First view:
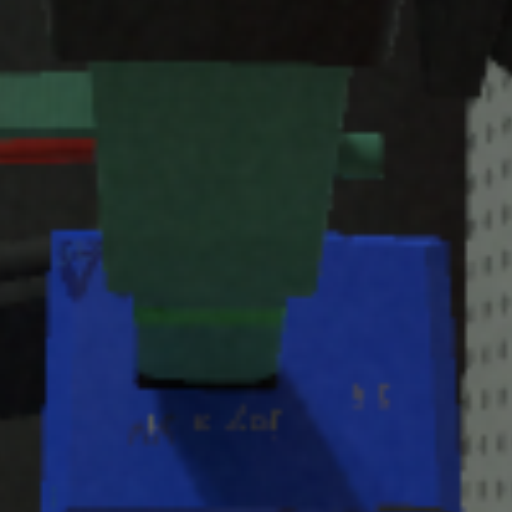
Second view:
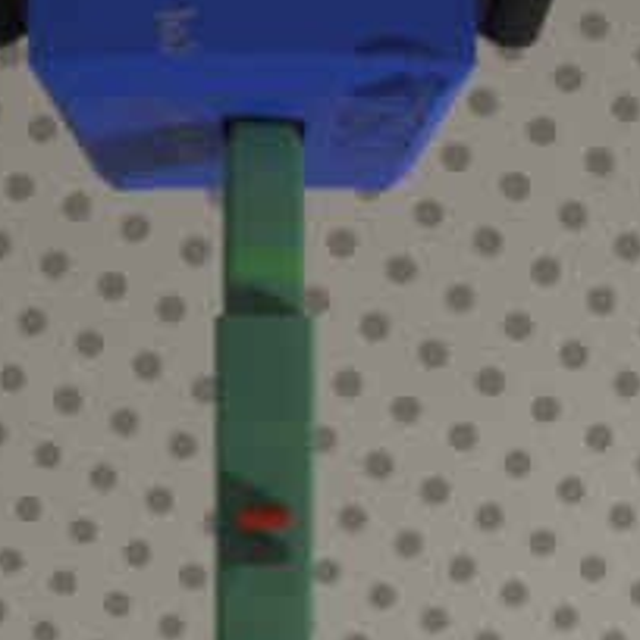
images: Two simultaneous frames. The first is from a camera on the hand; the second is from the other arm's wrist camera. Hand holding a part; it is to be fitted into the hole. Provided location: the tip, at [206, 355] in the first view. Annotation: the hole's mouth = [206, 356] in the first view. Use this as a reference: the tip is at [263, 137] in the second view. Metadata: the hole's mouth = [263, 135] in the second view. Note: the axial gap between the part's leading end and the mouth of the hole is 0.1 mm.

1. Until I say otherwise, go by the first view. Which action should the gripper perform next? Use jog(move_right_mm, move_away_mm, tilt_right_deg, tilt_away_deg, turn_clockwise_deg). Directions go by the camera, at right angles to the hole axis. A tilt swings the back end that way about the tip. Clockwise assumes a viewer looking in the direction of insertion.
jog(0.0, 0.0, 0, 0, 0)
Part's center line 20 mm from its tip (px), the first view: [213, 183]
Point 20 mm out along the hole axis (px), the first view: [213, 185]
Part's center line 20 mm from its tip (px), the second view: [263, 440]
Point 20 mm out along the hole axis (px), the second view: [263, 437]
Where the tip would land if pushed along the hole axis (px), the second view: [263, 135]
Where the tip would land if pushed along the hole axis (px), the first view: [206, 356]
